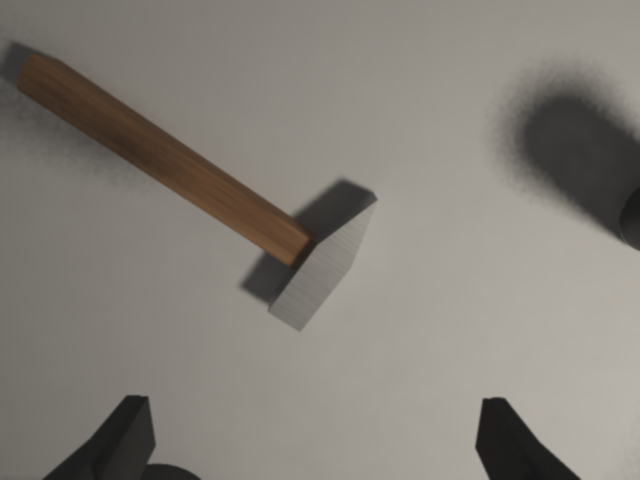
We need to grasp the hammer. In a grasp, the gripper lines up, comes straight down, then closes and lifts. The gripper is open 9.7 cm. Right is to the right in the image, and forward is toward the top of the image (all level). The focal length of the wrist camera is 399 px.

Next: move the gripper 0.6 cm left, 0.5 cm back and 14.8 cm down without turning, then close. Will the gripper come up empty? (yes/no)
no

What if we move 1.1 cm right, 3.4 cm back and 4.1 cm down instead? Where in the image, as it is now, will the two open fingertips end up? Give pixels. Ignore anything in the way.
(229, 413) and (458, 415)

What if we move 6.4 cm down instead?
(209, 315) and (425, 317)
